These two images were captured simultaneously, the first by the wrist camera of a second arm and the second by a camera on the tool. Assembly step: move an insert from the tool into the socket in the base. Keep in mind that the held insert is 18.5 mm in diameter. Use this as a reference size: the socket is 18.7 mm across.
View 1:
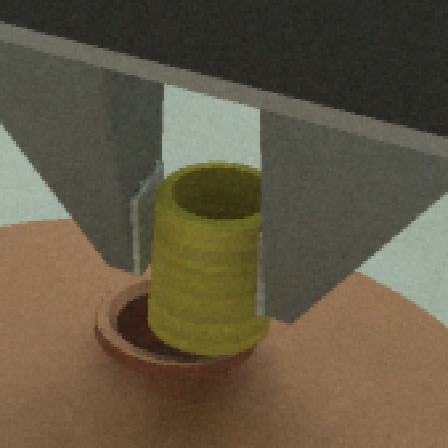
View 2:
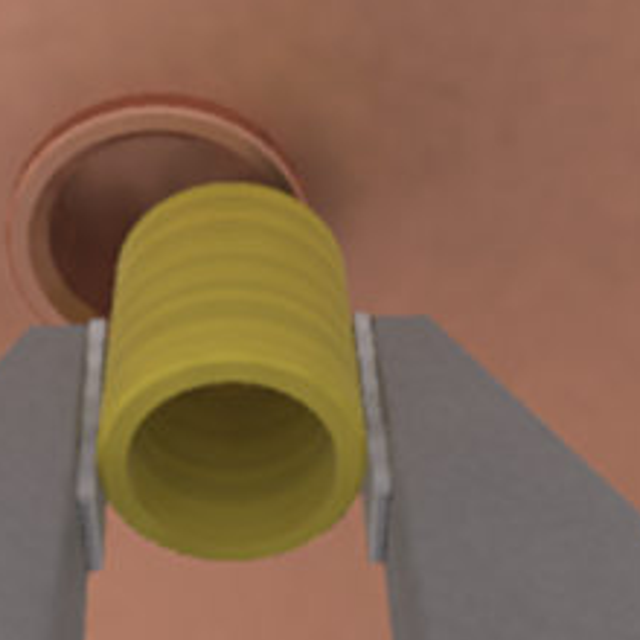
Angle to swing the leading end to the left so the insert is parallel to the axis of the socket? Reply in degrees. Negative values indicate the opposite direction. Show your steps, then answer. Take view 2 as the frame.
Leading end at [231, 280]
20 mm back along its center line: [231, 448]
If it were straight, that would be at [233, 441]
The difference has a component of 1.9 px to the left
At about 14.64 px/mm, that's 1.9 / 14.64 = 0.1 mm
Its back end leans asin(0.1 / 20) = 0° that way
Final answer: 0
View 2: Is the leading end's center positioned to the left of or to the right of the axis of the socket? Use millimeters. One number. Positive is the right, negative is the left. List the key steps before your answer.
Leading end at [231, 280], socket at [159, 246]
Gap along the axis ≈ 2.6 mm
Pushed straight in, it lands at [230, 263]
Its miss has a component of 72.2 px to the right
Scale that way ≈ 12.11 px/mm
Offset = 72.2 / 12.11 = 6.0 mm
Final answer: 6.0
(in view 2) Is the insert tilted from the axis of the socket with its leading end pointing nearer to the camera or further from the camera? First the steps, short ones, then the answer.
If it were straight, the insert would be seen about 33° from end-on
It's seen about 35° from end-on
Its back end leans 35 - 33 = 2° further from the camera, so its leading end points nearer to the camera
Final answer: Nearer
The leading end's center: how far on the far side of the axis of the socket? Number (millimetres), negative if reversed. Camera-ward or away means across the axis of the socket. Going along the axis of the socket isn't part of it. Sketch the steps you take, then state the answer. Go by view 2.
View 2: leading end at [231, 280], socket at [159, 246]
View 1: leading end at [208, 319], socket at [177, 316]
Let g be the gap along the axis, d the offset away from view 2's camera, and s the offset to the right in view 2
s ≈ 6.0 mm
In view 2 it looks 2.4 mm out along the axis: 0.52 g + 0.85 d - 0.04 s = 2.4
In view 1 it looks 0.0 mm out along the axis: 0.83 g - 0.5 d - 0.24 s = 0.0
Solving: g = 2.6 mm, d = 1.5 mm
Final answer: 1.5
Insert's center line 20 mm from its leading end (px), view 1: [220, 203]
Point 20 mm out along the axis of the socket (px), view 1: [189, 201]
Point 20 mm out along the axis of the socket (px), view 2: [148, 398]
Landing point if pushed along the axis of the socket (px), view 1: [207, 333]
